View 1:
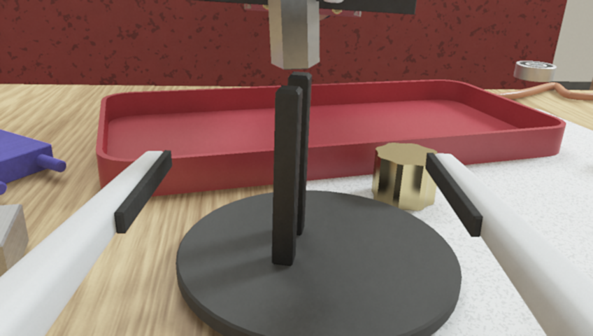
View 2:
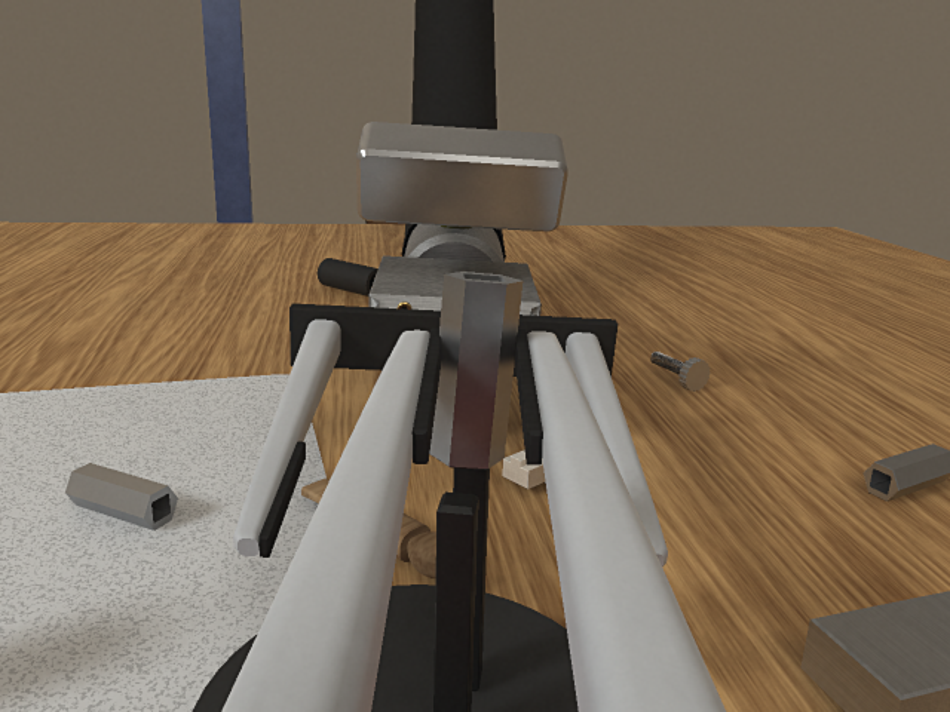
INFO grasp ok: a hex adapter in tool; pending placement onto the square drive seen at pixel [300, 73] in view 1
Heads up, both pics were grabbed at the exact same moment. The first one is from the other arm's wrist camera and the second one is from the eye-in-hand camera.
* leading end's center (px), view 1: [295, 63]
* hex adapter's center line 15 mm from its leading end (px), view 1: [293, 7]
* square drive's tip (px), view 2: [458, 499]
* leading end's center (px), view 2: [466, 457]
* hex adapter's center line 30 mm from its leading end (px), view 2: [482, 288]
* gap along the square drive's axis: 4.3 mm
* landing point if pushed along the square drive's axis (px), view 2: [466, 479]
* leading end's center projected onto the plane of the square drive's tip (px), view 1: [294, 78]
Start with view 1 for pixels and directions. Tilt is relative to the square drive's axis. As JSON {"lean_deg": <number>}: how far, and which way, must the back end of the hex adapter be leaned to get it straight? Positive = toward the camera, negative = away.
{"lean_deg": -5}
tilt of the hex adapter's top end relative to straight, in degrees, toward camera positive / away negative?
+5°
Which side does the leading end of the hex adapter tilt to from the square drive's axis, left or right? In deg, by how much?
right, 4 deg
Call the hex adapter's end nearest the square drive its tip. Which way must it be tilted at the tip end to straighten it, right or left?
left
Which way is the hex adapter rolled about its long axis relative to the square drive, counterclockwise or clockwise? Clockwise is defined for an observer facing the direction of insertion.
counterclockwise
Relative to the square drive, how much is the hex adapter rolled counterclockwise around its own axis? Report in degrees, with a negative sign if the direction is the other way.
11
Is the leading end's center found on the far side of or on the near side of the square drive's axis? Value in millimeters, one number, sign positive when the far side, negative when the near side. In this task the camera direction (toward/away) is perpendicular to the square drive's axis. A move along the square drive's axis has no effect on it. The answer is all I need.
-7.4
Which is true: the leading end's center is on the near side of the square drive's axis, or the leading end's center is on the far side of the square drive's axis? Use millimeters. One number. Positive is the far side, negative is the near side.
-7.4
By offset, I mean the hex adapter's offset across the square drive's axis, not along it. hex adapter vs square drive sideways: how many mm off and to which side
1.4 mm, left
